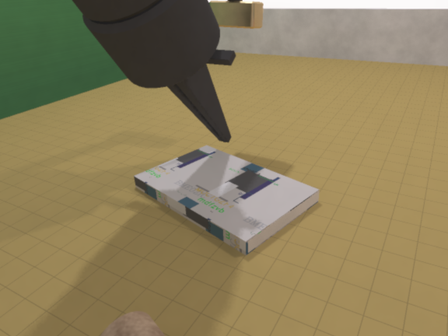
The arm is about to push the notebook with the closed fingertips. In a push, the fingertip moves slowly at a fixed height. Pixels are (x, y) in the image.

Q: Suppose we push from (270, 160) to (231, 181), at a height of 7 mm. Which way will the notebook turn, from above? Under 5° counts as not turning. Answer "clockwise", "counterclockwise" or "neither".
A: neither
